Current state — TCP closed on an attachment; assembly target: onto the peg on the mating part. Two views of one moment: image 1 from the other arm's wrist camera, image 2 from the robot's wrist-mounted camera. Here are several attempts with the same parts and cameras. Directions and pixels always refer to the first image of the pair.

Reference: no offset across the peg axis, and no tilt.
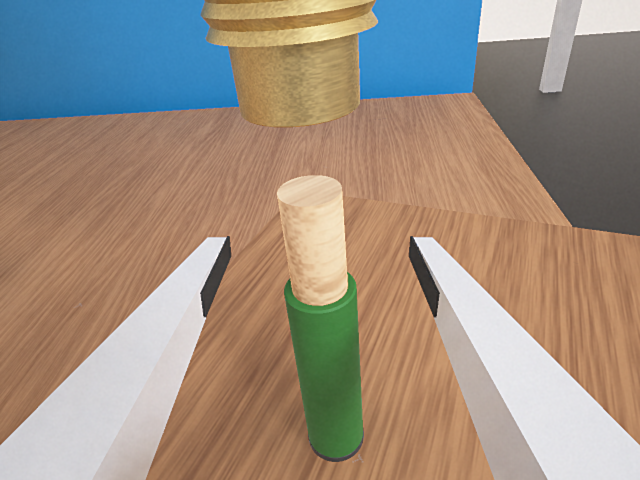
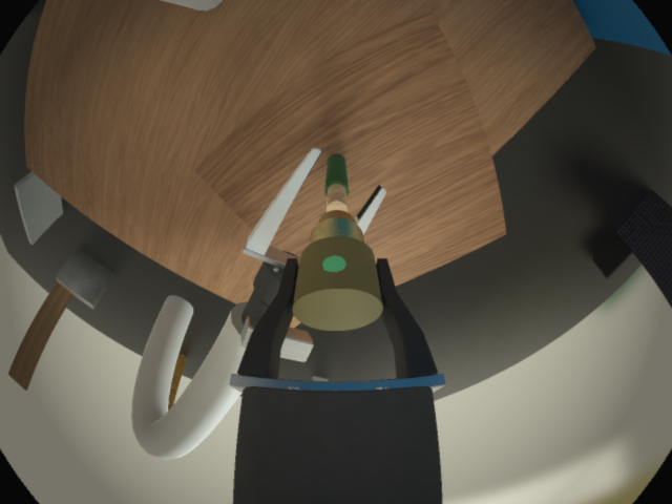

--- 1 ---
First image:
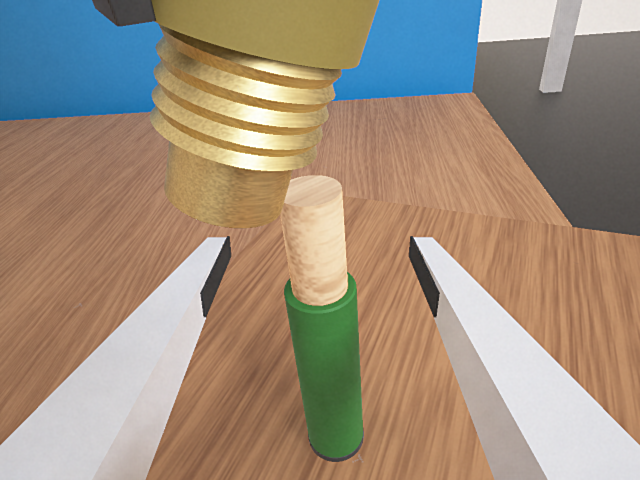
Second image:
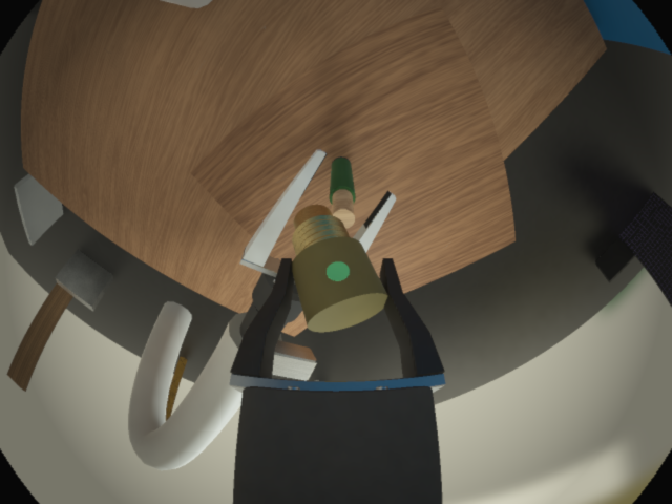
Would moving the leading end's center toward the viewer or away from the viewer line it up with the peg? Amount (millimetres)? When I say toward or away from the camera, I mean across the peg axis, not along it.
5.9 mm away
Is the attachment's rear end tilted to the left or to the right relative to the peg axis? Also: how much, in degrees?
21 deg right
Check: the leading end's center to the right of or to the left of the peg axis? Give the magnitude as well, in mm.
20.9 mm left
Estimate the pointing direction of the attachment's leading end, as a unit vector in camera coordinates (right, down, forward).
[-0.28, 0.80, 0.52]

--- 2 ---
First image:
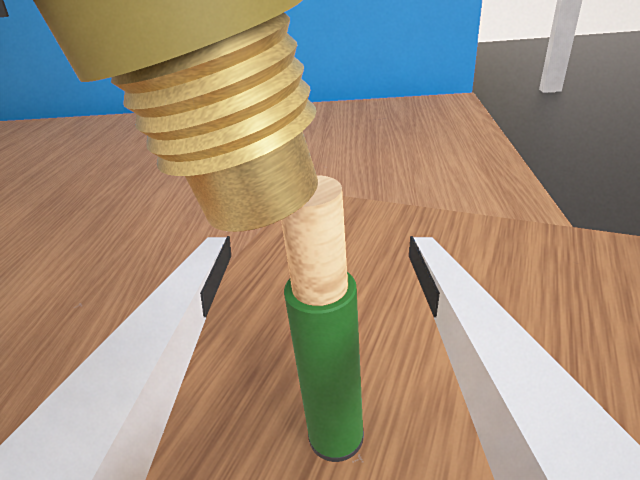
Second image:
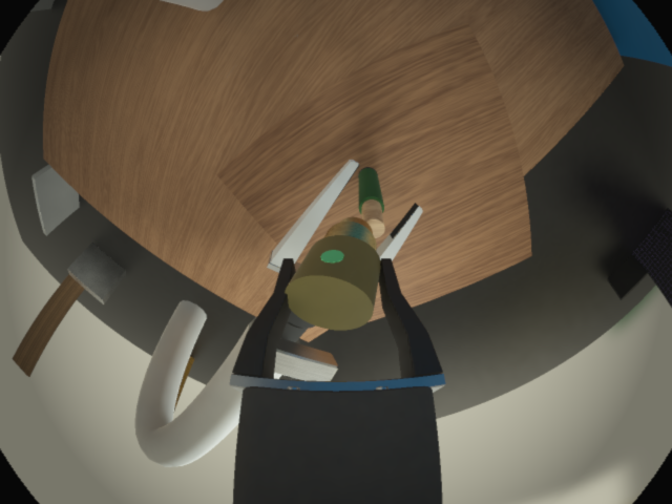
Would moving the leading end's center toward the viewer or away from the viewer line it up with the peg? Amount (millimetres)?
8.4 mm away
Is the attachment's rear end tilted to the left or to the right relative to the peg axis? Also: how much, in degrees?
11 deg left
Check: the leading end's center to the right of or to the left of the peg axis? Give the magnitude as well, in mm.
11.8 mm left
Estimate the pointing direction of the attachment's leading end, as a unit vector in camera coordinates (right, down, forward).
[0.27, 0.79, 0.56]
